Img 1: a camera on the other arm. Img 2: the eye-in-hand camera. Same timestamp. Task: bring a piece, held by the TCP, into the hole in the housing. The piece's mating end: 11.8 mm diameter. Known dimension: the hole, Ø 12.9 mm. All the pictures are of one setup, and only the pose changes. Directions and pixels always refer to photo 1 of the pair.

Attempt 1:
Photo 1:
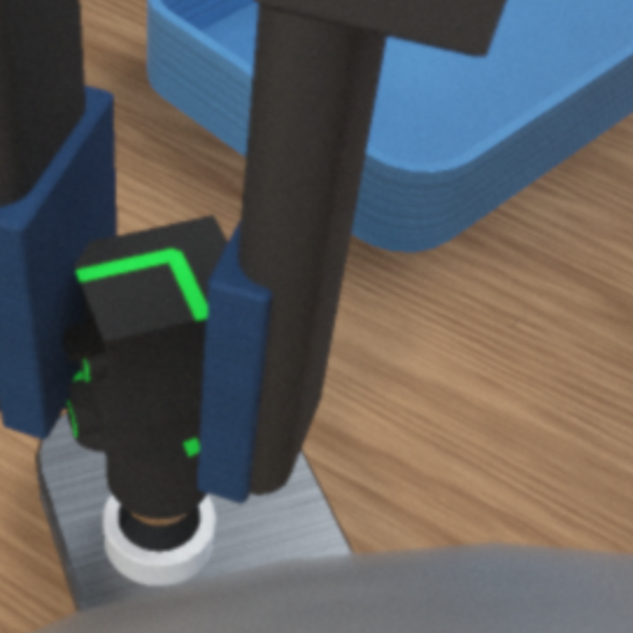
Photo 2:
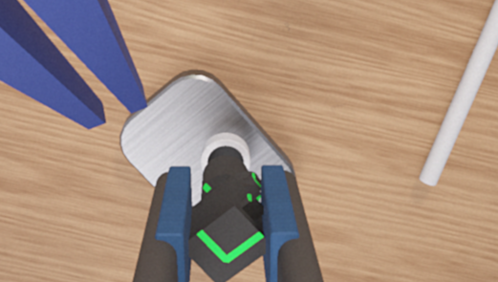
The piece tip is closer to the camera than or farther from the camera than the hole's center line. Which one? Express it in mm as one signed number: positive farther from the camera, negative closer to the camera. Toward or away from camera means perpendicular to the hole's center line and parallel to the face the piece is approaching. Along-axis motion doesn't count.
0
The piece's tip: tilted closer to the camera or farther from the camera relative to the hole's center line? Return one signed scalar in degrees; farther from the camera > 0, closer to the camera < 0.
0
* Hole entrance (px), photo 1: (159, 516)
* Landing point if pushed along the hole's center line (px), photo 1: (159, 516)
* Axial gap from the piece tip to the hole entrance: 5 mm

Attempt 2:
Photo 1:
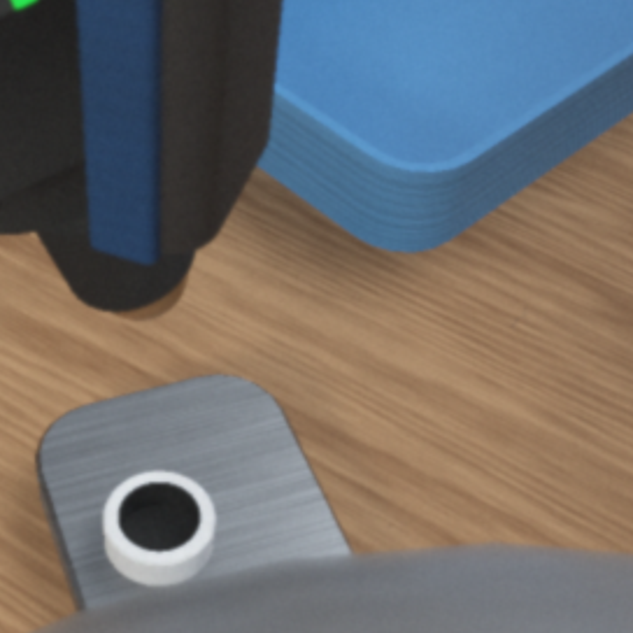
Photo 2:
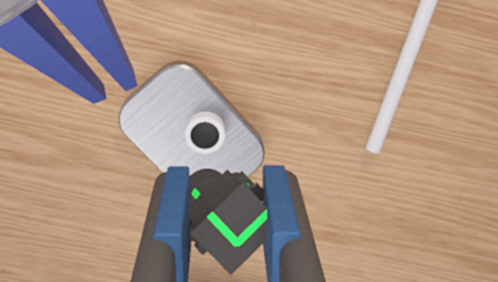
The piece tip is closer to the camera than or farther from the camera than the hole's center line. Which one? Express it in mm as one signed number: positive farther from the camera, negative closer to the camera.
-2
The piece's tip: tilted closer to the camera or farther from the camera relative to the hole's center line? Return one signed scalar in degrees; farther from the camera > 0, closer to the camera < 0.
8
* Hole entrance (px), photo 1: (159, 516)
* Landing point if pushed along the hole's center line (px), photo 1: (147, 527)
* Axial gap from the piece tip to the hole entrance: 55 mm

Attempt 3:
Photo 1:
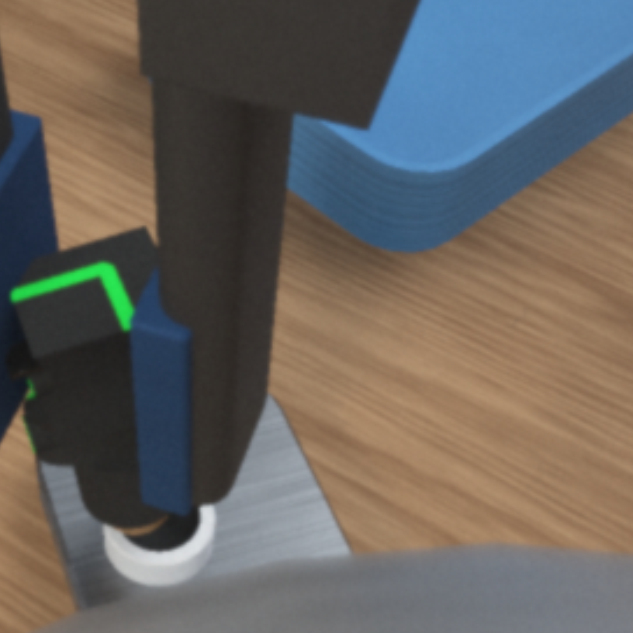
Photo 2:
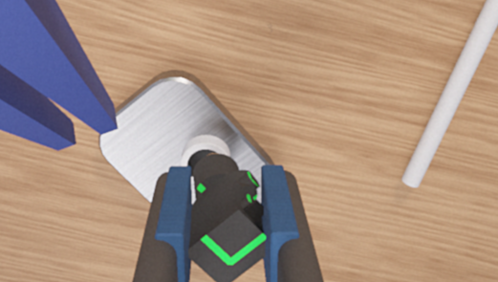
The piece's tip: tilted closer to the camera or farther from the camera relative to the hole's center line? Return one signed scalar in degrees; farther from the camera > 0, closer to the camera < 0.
-1
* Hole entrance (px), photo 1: (159, 516)
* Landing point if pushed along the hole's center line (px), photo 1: (137, 515)
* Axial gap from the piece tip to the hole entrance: 2 mm

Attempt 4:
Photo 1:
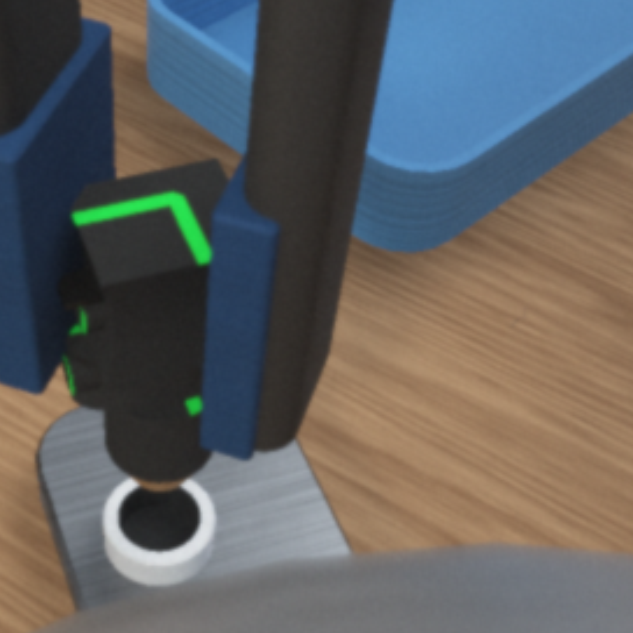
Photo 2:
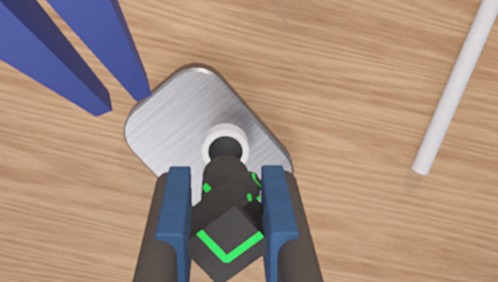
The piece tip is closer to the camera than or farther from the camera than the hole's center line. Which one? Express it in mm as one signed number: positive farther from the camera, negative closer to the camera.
0
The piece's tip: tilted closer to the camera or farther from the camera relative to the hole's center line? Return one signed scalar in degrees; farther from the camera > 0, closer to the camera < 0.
0
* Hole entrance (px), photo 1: (159, 516)
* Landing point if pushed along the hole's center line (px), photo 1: (159, 515)
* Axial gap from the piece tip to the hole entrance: 15 mm

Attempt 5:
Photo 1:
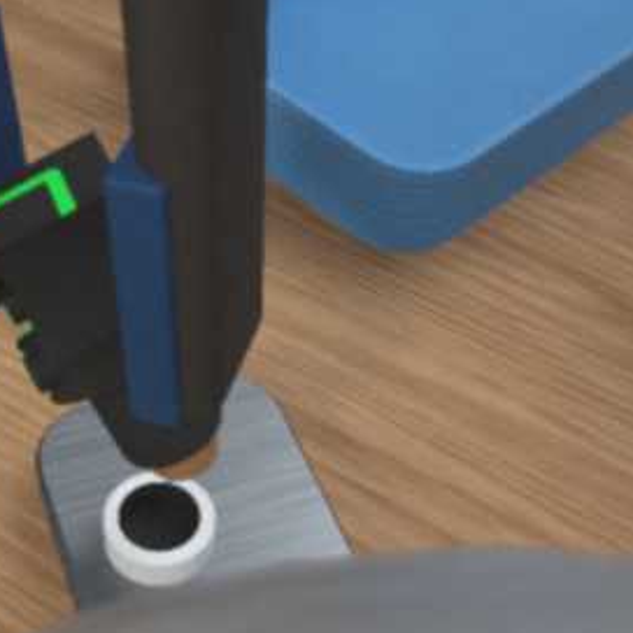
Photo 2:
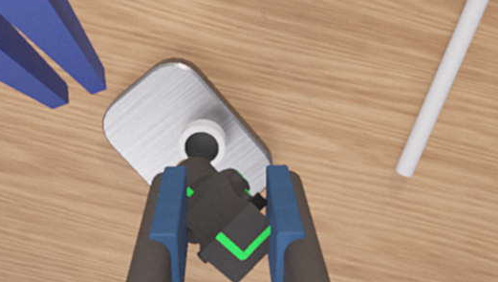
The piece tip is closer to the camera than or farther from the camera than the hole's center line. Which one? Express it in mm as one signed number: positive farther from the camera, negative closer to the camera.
1
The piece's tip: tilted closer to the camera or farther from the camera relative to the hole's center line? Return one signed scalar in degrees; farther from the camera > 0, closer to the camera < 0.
-9
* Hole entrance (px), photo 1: (159, 516)
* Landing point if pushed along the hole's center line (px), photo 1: (185, 513)
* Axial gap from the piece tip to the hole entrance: 16 mm

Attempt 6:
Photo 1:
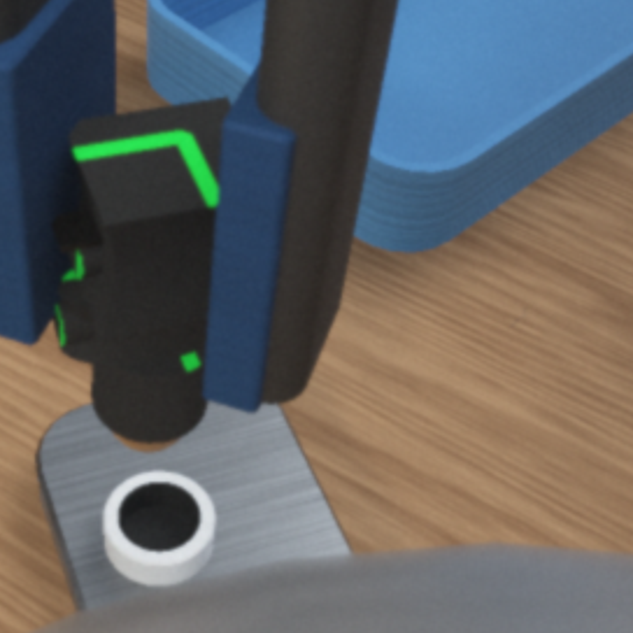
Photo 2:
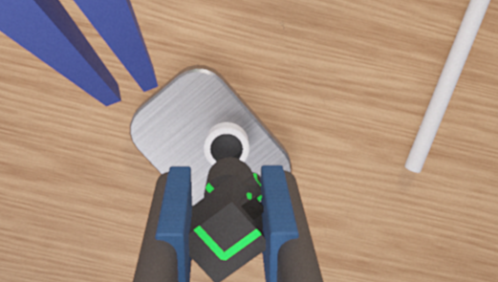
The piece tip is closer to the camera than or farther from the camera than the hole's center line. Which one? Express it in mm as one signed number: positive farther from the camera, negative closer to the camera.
0
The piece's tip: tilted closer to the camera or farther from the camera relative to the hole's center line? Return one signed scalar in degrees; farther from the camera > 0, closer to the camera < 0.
1
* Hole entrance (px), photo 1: (159, 516)
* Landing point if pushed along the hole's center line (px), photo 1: (147, 518)
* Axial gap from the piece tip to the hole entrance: 25 mm
